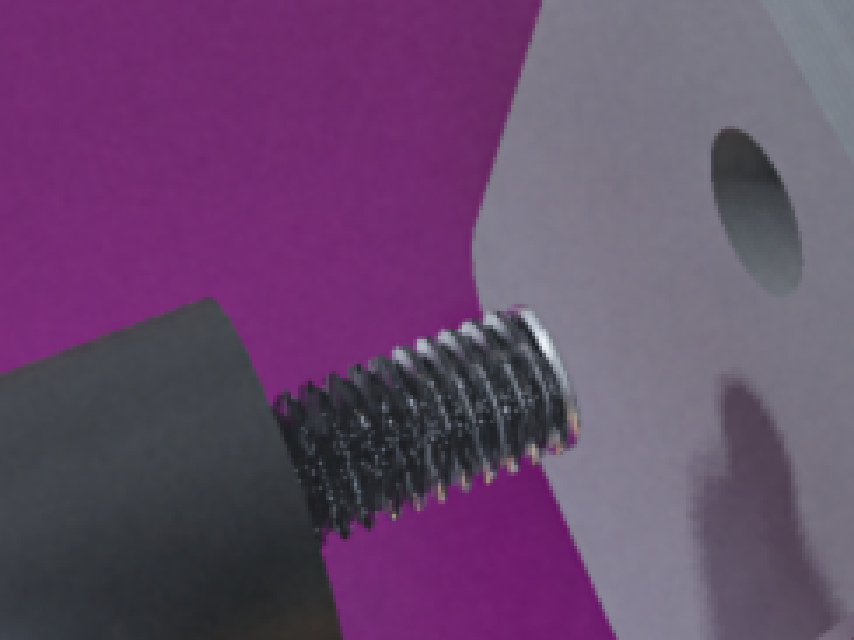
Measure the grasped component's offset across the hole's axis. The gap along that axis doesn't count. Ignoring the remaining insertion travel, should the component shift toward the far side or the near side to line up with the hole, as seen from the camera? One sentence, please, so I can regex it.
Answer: It should shift toward the near side.
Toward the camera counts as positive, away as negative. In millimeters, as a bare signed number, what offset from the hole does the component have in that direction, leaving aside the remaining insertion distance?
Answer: -7.5
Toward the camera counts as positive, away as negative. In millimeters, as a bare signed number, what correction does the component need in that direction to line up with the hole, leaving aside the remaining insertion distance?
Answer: 7.5
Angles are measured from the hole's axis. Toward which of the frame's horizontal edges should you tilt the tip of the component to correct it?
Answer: Toward the bottom edge
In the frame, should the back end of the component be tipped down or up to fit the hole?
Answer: up
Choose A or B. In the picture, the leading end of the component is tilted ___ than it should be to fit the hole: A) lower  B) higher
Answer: B
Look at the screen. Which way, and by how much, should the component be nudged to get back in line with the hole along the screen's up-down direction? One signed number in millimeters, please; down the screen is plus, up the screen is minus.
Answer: -5.3 mm
